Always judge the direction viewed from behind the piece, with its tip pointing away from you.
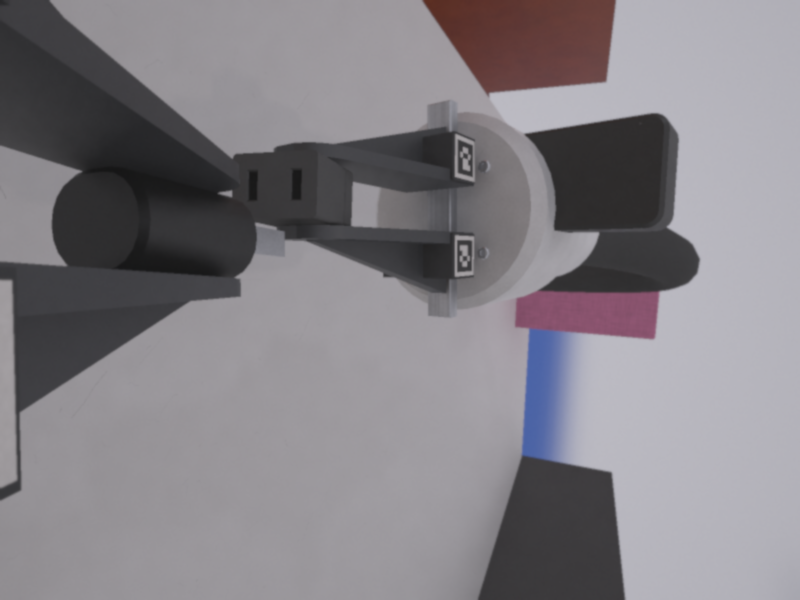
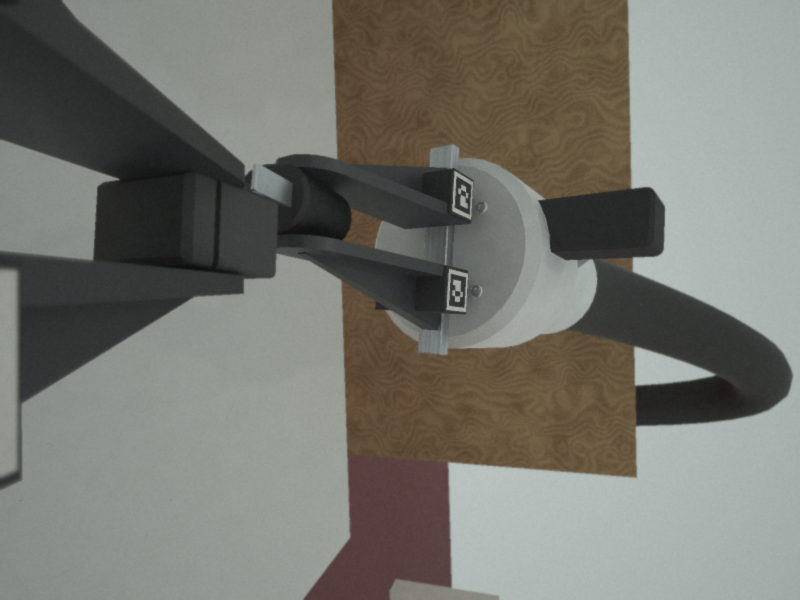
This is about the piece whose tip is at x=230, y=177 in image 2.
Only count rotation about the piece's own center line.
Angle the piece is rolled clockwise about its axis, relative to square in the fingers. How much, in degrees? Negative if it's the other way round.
0

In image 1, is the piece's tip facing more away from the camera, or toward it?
away
